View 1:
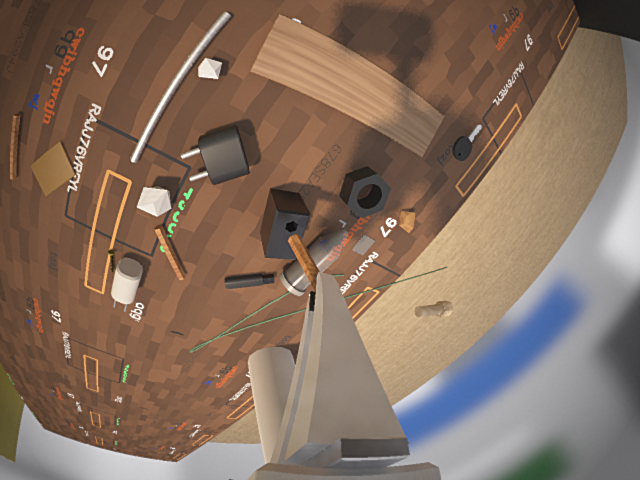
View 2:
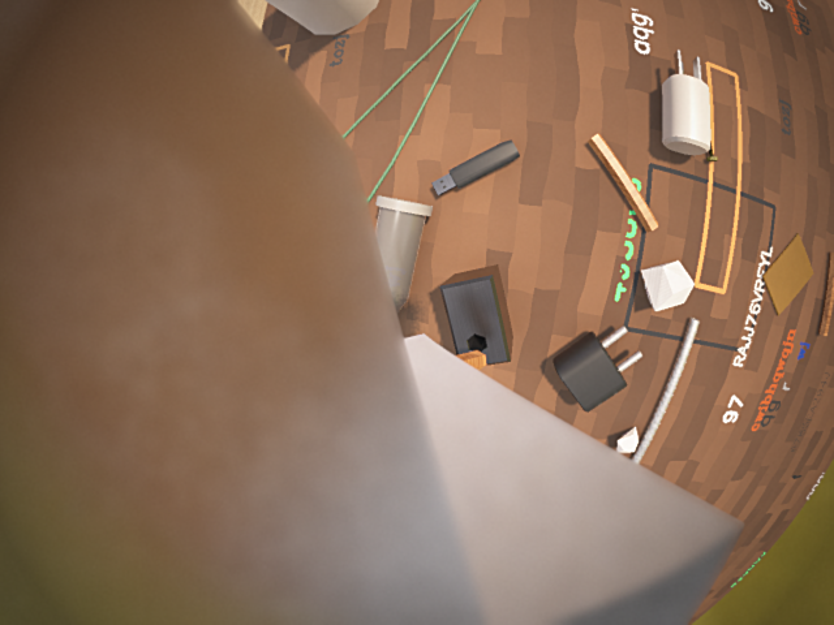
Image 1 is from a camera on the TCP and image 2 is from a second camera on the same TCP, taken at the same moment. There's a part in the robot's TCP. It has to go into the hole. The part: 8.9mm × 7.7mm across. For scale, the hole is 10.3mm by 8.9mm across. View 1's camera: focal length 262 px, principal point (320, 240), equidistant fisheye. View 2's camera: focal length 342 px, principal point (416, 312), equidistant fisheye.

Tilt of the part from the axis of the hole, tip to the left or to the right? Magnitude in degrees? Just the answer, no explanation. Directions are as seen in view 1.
7° left
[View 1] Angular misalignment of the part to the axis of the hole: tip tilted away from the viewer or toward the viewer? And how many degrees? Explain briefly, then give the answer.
If it were straight, the part would be seen about 36° from end-on
It's seen about 60° from end-on
Its rear end leans 60 - 36 = 24° away from the viewer, so its tip points toward the viewer
=> 24° toward
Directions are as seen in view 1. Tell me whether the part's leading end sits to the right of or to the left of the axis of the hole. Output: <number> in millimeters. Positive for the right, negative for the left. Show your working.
Tip at (293, 238), hole at (291, 227)
Gap along the axis ≈ 17.9 mm
Pushed straight in, it lands at (288, 225)
Its miss has a component of 1.9 px to the left
Scale that way ≈ 1.33 px/mm
Offset = 1.9 / 1.33 = 1.4 mm
=> -1.4
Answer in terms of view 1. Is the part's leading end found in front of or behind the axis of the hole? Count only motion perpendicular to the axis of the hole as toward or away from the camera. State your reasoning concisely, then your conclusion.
View 1: tip at (293, 238), hole at (291, 227)
View 2: tip at (478, 360), hole at (477, 344)
Let g be the gap along the axis, d the offset away from view 1's camera, and s the offset to the right in view 1
s ≈ -1.4 mm
In view 1 it looks 7.6 mm out along the axis: 0.55 g + 0.83 d + 0.01 s = 7.6
In view 2 it looks 6.6 mm out along the axis: 0.37 g - 0.42 d + 0.83 s = 6.6
Solving: g = 17.9 mm, d = -2.7 mm
=> in front
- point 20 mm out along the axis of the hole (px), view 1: (297, 242)
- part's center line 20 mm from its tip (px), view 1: (306, 261)
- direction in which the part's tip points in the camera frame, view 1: [-0.46, -0.77, 0.45]
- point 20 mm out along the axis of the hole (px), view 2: (471, 359)
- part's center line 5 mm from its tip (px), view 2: (472, 361)
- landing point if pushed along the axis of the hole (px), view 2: (482, 346)
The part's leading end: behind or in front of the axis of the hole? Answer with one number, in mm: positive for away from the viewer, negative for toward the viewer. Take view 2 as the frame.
0.0
